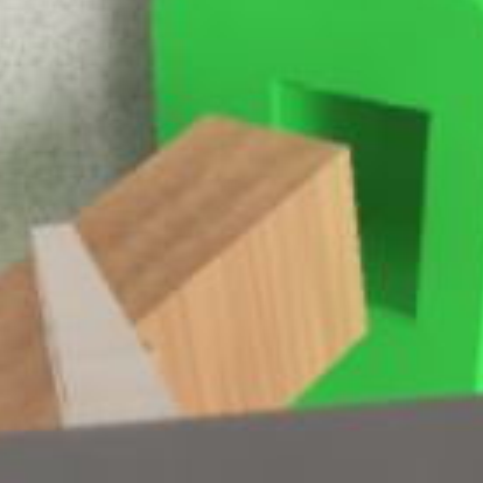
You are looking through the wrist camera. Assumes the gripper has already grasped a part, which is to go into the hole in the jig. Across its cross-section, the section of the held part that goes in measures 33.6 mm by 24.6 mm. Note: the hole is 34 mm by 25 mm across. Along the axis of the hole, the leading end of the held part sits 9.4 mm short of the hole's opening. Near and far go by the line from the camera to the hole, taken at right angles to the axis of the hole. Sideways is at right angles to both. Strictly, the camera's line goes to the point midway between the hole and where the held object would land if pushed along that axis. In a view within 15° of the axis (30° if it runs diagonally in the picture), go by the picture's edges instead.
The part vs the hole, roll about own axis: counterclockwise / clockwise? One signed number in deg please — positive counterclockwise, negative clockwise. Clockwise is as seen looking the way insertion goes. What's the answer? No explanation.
0
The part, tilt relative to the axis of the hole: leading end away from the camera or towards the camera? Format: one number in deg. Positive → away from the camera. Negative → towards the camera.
-7
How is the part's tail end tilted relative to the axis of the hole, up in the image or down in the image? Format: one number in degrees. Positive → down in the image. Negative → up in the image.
8
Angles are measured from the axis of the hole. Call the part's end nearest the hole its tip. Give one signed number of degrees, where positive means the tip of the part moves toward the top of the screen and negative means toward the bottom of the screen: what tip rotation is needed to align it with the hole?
-8
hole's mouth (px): [343, 202]
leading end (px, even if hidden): [292, 218]
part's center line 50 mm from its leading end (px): [70, 407]
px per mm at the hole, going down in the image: 6.4
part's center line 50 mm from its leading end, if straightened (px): [62, 353]
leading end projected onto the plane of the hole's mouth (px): [329, 197]
